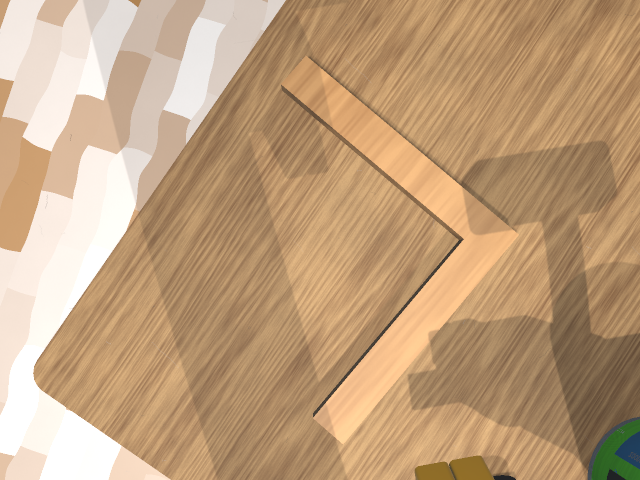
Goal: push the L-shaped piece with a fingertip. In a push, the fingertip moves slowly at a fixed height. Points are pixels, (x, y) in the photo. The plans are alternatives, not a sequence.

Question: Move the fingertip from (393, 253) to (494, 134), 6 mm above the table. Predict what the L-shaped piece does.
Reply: It slides along with almost no turn.

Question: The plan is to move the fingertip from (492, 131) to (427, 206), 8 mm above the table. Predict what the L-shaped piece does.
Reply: It slides along with almost no turn.

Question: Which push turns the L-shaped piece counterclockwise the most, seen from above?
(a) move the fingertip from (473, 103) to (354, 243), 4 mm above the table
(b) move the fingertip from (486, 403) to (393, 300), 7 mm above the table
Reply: (a)

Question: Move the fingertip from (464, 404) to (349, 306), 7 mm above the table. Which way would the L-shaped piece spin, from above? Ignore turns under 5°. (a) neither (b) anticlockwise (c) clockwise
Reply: c

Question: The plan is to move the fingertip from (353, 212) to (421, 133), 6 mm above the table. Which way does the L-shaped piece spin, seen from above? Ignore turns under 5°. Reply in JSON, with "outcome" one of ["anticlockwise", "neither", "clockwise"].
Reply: {"outcome": "clockwise"}

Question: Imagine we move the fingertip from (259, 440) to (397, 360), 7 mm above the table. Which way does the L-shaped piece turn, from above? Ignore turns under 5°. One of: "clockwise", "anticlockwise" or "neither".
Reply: anticlockwise
